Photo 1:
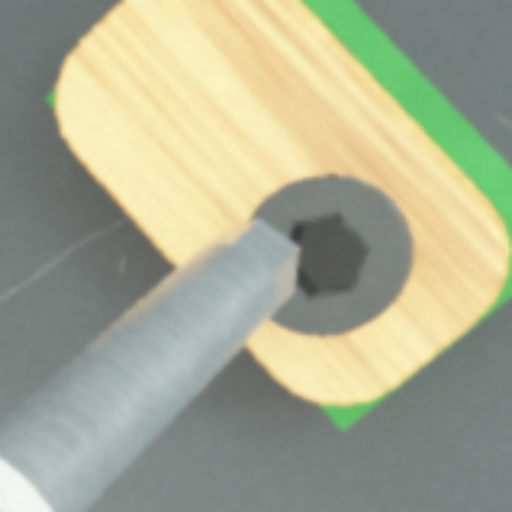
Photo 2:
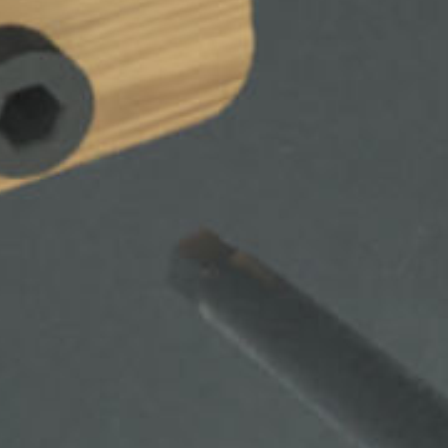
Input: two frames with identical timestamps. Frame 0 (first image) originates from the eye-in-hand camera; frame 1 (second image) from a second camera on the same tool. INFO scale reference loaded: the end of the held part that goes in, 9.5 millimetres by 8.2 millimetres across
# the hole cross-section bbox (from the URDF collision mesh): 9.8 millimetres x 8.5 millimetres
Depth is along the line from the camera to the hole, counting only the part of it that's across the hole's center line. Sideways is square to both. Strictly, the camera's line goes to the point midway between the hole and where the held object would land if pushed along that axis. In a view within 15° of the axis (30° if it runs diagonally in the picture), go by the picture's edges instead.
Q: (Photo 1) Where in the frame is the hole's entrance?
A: [321, 256]
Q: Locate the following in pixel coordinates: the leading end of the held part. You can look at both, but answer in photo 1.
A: [256, 262]
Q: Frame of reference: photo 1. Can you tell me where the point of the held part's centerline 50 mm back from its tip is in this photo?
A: [77, 434]
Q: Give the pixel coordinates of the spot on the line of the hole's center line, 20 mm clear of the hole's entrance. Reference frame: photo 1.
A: [295, 264]
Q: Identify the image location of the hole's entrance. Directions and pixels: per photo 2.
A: [31, 116]
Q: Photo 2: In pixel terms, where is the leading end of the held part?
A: [198, 262]
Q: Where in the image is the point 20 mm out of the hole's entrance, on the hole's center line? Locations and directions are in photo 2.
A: [108, 190]
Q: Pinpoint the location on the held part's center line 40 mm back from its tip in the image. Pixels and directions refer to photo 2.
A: [360, 389]
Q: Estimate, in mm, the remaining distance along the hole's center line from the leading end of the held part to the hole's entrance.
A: 39 mm
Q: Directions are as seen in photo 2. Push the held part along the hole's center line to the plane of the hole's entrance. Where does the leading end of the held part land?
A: [41, 113]
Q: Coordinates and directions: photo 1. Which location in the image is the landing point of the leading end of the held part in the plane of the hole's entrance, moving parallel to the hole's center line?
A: [312, 246]
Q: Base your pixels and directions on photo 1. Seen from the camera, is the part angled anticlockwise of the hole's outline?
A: Yes
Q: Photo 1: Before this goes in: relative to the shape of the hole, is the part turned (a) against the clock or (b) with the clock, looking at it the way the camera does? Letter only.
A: a
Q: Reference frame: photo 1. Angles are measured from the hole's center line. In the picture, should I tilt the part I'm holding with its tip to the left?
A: Yes
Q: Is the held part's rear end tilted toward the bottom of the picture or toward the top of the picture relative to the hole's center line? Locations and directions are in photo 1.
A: Down
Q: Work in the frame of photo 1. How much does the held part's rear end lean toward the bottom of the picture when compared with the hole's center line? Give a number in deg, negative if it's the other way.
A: 14
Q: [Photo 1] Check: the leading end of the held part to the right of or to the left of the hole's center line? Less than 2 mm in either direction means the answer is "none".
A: none
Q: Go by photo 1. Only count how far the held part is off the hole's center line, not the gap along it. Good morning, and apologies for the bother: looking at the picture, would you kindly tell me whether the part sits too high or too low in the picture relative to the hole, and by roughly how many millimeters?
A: Too high, by 1 mm
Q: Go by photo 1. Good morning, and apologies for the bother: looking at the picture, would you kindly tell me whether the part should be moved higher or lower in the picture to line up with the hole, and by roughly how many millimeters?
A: Lower, by 1 mm
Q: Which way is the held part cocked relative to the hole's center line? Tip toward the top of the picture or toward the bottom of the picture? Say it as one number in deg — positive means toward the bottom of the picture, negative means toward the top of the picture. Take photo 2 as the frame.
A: 3
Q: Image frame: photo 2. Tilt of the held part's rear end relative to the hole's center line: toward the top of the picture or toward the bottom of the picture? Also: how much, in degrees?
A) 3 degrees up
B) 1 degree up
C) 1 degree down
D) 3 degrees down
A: A
